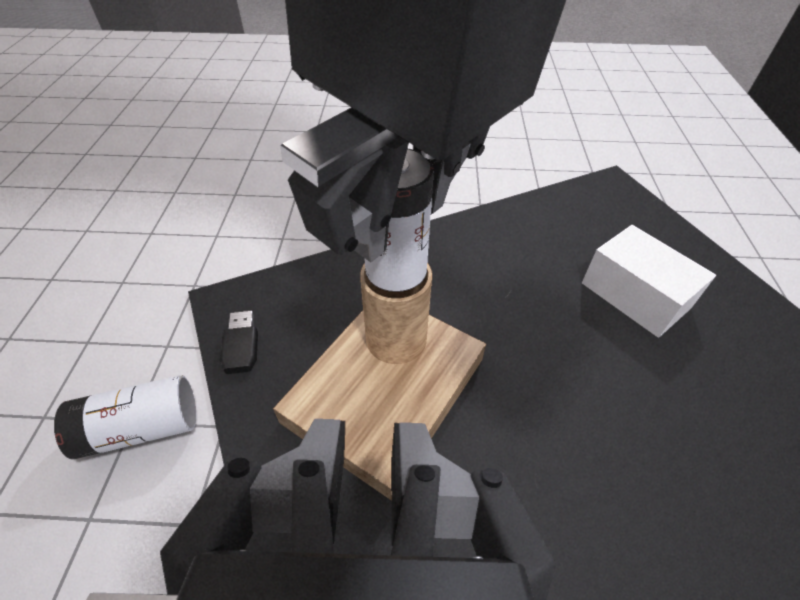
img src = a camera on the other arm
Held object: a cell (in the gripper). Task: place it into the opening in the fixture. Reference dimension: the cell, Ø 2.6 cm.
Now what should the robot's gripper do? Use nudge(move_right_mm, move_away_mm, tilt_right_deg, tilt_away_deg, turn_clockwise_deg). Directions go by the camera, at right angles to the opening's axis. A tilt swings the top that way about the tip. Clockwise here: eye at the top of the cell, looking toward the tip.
nudge(0.0, 0.0, 0, 0, 0)

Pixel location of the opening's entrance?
(396,273)

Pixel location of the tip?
(396,268)

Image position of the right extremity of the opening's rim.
(428,273)

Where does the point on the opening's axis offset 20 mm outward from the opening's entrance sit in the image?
(396,239)

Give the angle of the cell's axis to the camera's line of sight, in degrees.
44 deg

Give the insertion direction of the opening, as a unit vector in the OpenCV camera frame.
[0.00, 0.64, 0.77]

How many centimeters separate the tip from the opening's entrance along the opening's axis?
0.3 cm

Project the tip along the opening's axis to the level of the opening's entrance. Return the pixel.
(396,273)

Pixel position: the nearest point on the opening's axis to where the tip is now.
(396,268)

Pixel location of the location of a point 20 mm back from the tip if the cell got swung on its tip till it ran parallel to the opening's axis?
(395,233)
